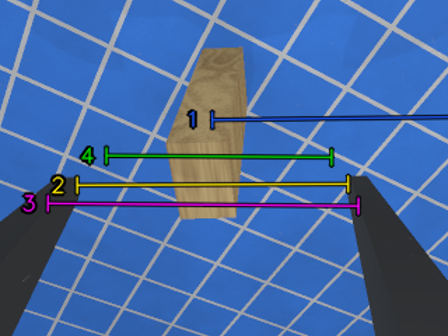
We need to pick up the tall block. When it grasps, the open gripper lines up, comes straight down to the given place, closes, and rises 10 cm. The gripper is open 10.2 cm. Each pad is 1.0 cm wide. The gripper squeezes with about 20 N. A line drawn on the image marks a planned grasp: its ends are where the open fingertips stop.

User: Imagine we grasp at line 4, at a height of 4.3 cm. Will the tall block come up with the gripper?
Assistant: Yes.
